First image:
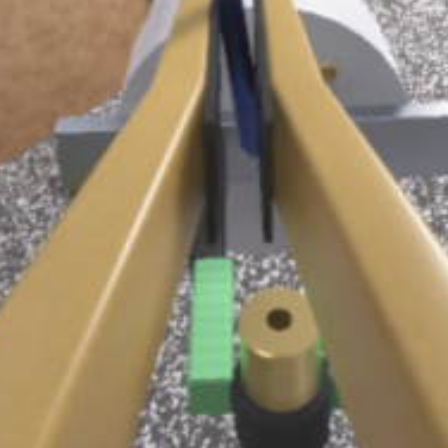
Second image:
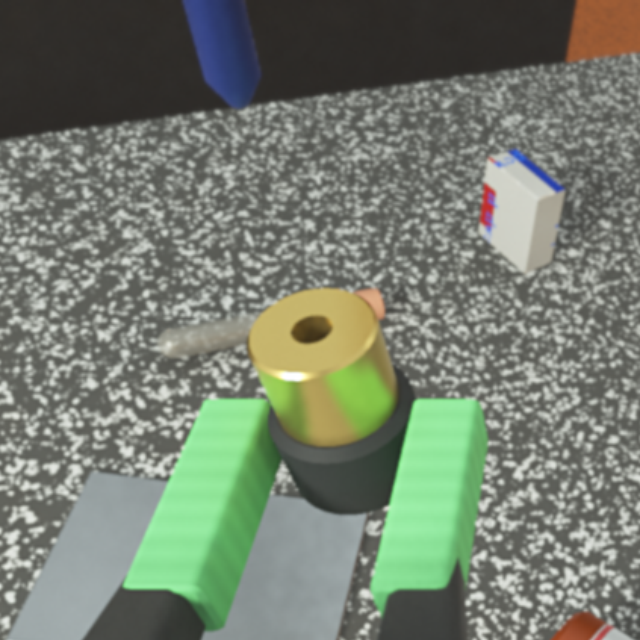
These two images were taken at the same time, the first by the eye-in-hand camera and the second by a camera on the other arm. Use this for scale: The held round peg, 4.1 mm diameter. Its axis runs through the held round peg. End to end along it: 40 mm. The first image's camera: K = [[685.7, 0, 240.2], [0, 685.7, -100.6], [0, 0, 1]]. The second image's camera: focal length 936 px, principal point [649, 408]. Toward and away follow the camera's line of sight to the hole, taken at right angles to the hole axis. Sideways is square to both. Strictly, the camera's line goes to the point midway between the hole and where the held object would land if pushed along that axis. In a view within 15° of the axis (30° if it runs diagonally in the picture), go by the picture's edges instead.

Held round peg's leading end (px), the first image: [254, 155]
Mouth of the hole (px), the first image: [279, 319]
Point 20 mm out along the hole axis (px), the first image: [276, 219]
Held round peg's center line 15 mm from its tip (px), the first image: [241, 73]
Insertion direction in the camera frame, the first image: [0.04, 0.96, 0.28]
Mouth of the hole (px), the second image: [311, 329]
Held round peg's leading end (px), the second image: [240, 103]
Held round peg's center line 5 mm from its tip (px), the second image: [225, 45]
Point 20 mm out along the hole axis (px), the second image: [251, 171]
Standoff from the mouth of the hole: 29 mm
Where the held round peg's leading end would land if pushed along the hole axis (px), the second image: [333, 355]
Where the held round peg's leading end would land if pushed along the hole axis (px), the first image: [259, 300]
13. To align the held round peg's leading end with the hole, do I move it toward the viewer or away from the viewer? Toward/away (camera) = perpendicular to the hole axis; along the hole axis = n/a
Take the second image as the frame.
Away
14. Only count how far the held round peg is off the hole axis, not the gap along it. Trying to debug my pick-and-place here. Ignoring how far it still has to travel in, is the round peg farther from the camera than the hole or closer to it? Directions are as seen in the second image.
Closer
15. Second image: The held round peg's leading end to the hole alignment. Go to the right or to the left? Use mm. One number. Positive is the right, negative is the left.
-1
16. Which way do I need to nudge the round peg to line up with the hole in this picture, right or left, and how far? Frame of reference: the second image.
Left, 1 mm
